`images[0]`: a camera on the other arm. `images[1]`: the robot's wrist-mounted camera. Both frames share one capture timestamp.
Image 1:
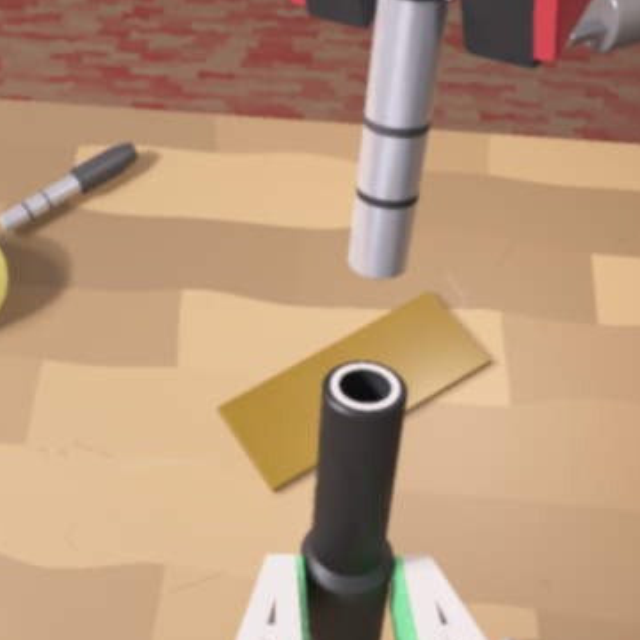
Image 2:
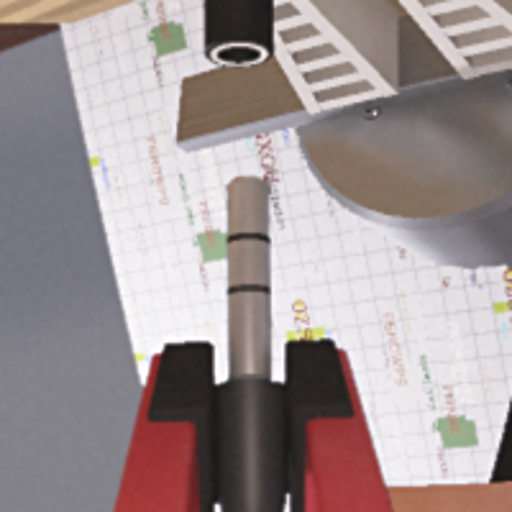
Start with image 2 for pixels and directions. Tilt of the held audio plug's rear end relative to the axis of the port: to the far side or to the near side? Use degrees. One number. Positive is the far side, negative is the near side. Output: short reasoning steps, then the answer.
If it were straight, the held audio plug would be seen about 73° from end-on
It's seen about 69° from end-on
Its rear end leans 73 - 69 = 4° to the near side, so its tip points to the far side
Answer: -4
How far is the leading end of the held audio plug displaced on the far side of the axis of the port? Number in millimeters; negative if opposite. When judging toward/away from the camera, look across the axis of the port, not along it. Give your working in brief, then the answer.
Image 2: tip at (247, 180), port at (238, 54)
Image 1: tip at (377, 270), port at (365, 386)
Let g be the gap along the axis, d the offset away from image 2's camera, and s the offset to the right in image 2
s ≈ 1.0 mm
In image 2 it looks 18.3 mm out along the axis: 0.92 g + 0.4 d = 18.3
In image 1 it looks 12.5 mm out along the axis: 0.75 g - 0.6 d - 0.28 s = 12.5
Solving: g = 18.9 mm, d = 2.3 mm
Answer: 2.3
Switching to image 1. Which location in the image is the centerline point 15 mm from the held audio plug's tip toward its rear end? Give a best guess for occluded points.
(394, 139)
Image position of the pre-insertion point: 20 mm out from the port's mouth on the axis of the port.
(379, 249)
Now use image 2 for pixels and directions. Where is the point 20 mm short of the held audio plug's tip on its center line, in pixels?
(249, 314)
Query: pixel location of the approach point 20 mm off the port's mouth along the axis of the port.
(240, 182)
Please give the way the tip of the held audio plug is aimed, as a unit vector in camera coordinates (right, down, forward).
[-0.02, -0.99, 0.16]
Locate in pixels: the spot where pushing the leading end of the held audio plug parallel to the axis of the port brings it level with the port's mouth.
(245, 60)
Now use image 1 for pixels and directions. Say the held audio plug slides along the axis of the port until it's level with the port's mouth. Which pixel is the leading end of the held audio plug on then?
(363, 400)
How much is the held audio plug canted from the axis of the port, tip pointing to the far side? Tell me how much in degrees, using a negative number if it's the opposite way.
-4
